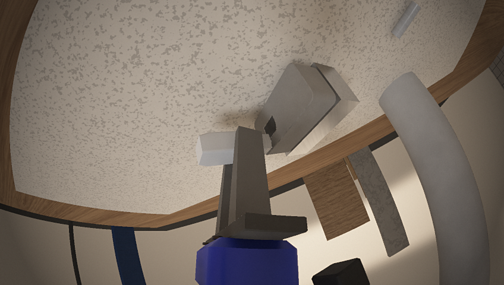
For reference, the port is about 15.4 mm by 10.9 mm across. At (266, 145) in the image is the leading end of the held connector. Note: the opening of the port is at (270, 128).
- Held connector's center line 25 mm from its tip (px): (235, 147)
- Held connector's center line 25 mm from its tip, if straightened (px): (234, 148)
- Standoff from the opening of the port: 0.0024 m
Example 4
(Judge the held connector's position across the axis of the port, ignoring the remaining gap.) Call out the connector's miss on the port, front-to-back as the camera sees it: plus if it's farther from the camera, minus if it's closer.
+3.4 mm
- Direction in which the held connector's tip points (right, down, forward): [0.88, -0.06, 0.47]
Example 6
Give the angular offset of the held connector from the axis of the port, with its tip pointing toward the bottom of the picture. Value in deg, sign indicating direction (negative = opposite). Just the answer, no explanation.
1
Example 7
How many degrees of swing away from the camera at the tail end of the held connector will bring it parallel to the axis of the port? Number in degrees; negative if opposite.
2
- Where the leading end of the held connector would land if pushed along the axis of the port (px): (269, 144)
